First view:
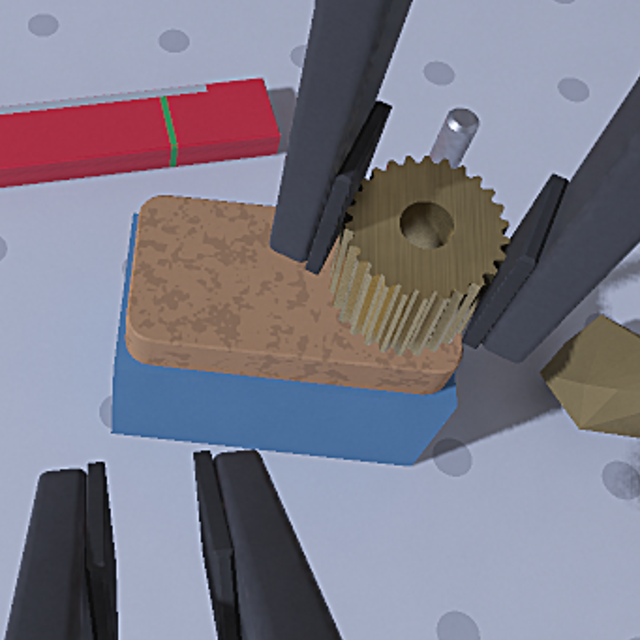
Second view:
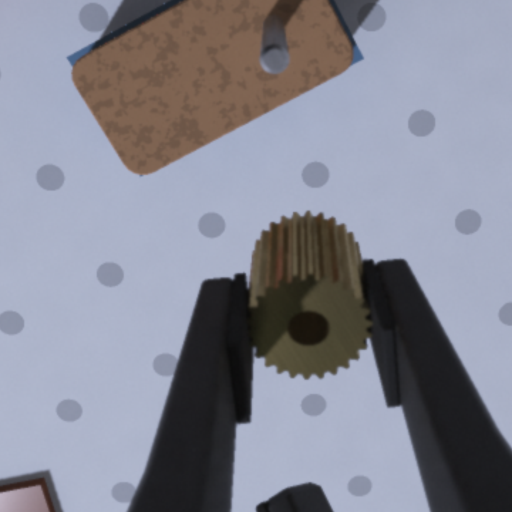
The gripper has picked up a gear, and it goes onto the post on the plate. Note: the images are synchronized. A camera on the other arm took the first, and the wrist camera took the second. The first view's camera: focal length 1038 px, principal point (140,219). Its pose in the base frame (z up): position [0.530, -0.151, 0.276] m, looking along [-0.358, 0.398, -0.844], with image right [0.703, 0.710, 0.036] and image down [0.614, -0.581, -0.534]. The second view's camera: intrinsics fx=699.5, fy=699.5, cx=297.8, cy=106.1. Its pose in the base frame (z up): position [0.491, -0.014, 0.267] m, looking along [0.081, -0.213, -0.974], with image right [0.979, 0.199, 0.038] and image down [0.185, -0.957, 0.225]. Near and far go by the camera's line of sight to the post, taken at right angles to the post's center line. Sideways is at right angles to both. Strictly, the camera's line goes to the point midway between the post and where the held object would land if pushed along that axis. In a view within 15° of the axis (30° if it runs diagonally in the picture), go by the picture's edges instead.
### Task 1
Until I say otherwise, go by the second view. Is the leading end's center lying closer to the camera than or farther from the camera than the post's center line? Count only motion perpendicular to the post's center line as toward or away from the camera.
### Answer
Farther
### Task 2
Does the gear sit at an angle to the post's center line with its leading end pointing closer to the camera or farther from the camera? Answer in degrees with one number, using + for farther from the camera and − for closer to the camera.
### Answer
-7
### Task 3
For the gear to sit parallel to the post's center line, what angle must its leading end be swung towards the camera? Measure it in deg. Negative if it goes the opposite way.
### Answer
-7
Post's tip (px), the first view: (464,117)
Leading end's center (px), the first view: (401,288)
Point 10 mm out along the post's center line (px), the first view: (483,78)
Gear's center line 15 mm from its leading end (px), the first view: (419,243)
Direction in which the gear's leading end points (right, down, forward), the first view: [0.06, 0.46, 0.89]
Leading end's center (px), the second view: (306,259)
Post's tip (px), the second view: (274,59)
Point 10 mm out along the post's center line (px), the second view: (275,69)
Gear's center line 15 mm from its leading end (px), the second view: (308,307)
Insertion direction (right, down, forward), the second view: [-0.04, -0.22, 0.97]
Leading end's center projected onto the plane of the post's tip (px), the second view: (305,251)
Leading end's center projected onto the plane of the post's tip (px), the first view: (395,300)
